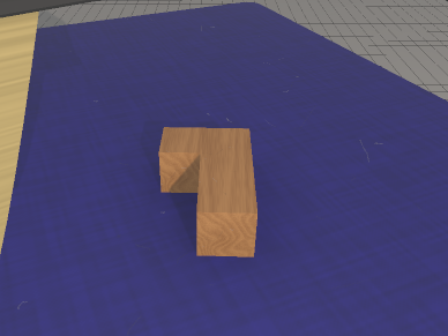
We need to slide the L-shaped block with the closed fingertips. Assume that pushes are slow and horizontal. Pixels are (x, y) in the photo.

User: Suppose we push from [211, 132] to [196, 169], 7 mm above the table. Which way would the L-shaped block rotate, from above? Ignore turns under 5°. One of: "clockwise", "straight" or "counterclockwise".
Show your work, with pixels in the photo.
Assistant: In the photo, it goes mostly down.
The center of mass is at [215, 179]. Projected to the push's height, it's at [214, 188].
The push's line passes left of the center of mass.
Pushing down, left of the center of mass, turns it counterclockwise.
Answer: counterclockwise
